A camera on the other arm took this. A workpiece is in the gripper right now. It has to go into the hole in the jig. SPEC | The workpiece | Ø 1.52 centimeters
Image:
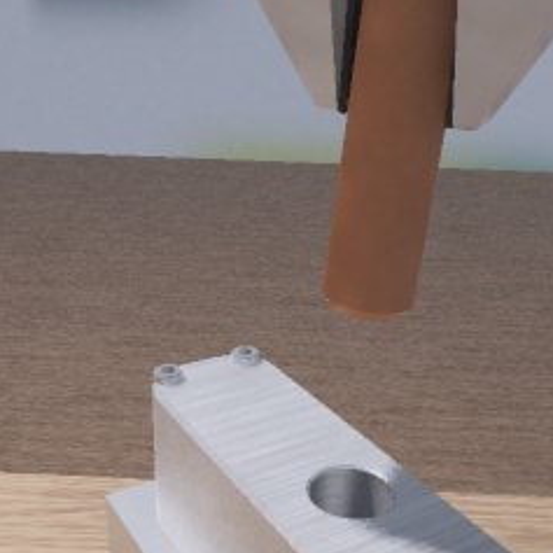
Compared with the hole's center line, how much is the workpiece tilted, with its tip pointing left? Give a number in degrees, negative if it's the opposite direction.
+4.5
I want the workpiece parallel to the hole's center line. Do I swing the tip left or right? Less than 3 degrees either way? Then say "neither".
right
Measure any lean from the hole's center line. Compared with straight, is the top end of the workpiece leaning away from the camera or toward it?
Away
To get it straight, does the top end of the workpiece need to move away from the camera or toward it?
Toward
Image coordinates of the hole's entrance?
(351, 490)
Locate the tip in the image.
(366, 308)
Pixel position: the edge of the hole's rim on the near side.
(349, 516)
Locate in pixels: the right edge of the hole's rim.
(393, 494)
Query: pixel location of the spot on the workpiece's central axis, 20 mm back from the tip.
(384, 190)
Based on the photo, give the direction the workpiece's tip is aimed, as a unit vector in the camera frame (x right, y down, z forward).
[-0.12, 0.93, 0.35]
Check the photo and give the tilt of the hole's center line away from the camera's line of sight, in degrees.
54.4
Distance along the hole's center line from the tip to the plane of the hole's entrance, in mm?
36.9 mm
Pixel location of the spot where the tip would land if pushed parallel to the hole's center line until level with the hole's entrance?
(351, 491)
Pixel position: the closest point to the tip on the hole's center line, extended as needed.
(365, 307)
